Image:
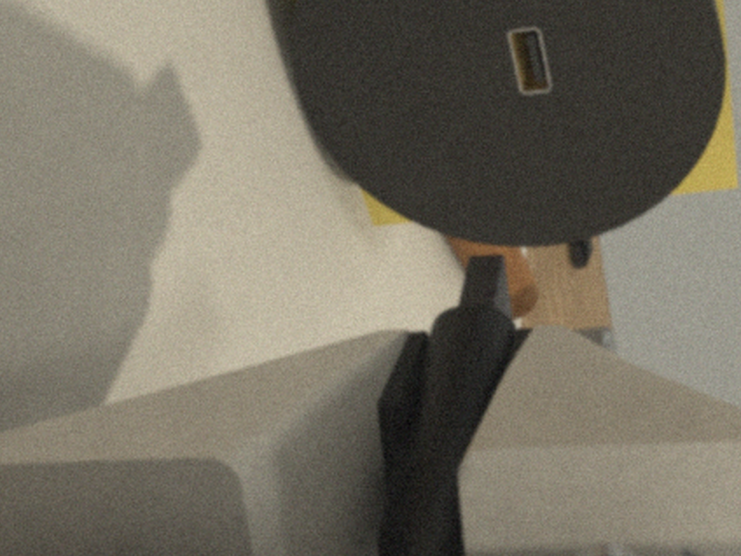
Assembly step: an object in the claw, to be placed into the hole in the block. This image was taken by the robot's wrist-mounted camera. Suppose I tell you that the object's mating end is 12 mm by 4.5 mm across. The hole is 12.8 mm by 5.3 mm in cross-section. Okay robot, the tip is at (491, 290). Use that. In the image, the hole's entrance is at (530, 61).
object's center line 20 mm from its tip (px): (469, 407)
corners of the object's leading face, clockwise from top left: (469, 254), (504, 253), (513, 324), (479, 325)
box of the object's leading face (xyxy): [469, 253, 513, 325]
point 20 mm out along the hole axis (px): (520, 118)
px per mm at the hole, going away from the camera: 4.7
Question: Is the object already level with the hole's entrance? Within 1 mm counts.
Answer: no
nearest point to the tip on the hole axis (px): (490, 288)
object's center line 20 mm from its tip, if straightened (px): (470, 411)
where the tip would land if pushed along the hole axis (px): (531, 62)
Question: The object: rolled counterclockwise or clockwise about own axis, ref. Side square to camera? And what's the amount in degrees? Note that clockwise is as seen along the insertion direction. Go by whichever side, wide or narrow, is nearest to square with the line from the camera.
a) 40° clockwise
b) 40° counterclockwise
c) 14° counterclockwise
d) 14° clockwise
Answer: c
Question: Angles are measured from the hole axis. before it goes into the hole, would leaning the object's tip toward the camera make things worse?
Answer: no
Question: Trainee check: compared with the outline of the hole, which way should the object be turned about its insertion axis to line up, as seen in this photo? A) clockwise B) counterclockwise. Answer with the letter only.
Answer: B
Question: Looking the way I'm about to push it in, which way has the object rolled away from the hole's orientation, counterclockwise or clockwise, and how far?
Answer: Clockwise, 6°.
